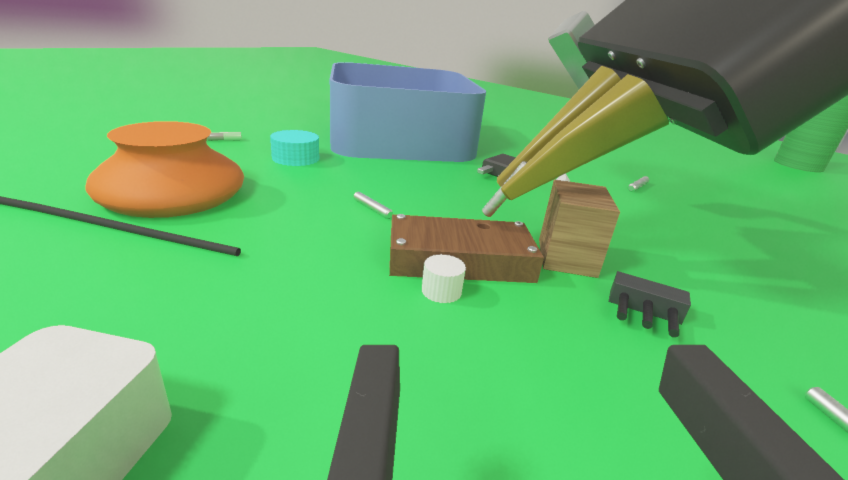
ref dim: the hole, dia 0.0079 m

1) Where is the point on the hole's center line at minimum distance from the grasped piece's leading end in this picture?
(485, 213)

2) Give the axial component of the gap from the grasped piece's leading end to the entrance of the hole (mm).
8.1 mm

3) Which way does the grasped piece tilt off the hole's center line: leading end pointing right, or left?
Left

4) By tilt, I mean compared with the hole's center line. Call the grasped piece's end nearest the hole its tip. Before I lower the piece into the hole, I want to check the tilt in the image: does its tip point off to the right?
No

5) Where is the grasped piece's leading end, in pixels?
(485, 213)

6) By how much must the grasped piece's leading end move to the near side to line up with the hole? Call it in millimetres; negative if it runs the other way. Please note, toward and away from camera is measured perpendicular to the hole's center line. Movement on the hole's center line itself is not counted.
0.0

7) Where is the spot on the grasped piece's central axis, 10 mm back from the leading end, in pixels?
(496, 202)

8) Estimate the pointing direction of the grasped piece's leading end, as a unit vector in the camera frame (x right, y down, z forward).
[-0.54, 0.67, 0.51]

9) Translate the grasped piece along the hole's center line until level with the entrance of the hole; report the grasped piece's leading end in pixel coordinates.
(483, 225)

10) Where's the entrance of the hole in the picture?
(483, 225)

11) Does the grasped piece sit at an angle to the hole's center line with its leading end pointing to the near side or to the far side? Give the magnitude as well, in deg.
Far side, 2 degrees

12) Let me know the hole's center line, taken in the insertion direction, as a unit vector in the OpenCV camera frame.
[-0.09, 0.88, 0.47]
